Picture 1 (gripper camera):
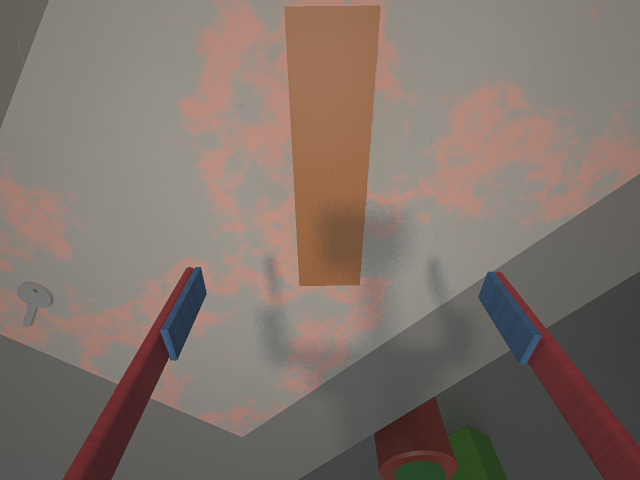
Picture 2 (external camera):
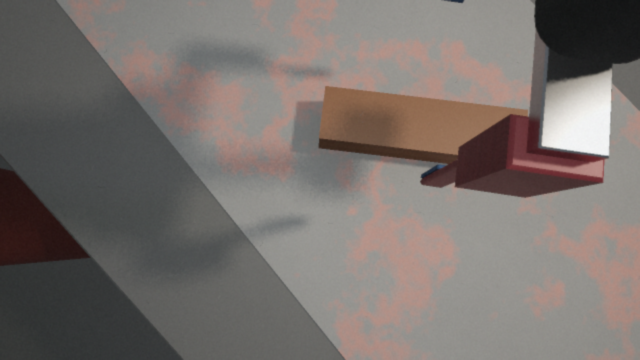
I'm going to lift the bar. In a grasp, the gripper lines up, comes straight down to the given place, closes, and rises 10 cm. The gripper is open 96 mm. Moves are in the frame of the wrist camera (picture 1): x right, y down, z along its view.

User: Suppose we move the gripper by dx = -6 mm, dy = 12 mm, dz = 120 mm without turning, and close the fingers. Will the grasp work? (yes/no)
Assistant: no

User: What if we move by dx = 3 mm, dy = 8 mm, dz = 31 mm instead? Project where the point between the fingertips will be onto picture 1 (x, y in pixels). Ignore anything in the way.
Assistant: (345, 291)

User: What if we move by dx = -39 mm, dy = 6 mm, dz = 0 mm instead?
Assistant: (229, 300)

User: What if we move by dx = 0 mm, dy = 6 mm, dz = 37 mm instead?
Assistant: (338, 284)

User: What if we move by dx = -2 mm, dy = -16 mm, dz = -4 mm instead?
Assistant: (338, 236)

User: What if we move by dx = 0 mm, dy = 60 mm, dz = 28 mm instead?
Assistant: (339, 413)

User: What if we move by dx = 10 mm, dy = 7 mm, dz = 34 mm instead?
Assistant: (361, 287)

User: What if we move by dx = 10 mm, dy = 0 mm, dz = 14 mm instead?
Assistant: (366, 277)

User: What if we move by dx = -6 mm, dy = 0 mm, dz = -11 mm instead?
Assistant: (327, 287)
